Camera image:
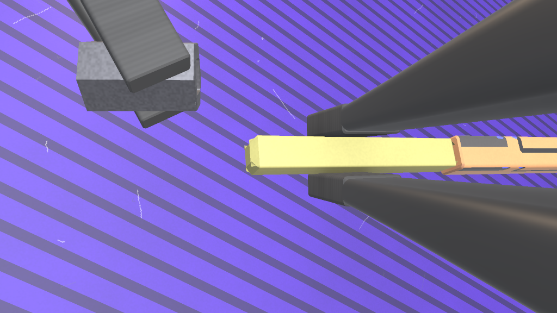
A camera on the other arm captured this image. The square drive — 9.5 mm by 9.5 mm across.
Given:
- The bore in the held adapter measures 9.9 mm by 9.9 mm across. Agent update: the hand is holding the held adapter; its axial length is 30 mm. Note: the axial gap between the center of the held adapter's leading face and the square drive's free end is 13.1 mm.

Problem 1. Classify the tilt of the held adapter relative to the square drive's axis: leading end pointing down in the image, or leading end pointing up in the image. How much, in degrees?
2° up
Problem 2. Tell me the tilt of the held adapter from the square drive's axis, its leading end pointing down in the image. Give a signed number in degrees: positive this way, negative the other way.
-2
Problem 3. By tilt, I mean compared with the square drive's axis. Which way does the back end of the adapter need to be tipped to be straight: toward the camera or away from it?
The back end needs to be tipped toward the camera.
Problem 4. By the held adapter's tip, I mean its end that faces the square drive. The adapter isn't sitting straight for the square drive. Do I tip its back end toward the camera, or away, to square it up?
Toward
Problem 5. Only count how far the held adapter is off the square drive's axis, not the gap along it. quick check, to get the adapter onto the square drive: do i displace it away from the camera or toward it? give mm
toward the camera, 9 mm
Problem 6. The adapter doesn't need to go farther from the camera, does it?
No, it doesn't.
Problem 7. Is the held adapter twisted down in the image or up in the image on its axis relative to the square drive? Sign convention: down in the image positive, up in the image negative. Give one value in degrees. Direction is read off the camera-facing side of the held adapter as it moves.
32
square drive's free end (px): (247, 155)
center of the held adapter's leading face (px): (197, 76)
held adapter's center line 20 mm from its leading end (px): (126, 75)
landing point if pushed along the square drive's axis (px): (242, 78)
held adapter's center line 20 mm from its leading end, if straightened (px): (124, 71)
